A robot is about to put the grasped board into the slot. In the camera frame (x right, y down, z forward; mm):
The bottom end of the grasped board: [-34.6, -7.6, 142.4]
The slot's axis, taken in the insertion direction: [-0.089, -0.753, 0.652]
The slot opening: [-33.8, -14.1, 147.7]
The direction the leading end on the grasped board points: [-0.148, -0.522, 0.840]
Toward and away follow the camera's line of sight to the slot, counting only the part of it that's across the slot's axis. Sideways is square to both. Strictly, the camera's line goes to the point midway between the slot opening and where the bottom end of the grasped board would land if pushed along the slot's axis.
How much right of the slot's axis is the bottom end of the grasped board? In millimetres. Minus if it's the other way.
-1
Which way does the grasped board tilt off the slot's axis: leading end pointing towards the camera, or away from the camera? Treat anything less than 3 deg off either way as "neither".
away
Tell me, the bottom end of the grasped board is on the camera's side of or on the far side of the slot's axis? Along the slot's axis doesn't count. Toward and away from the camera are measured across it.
far side
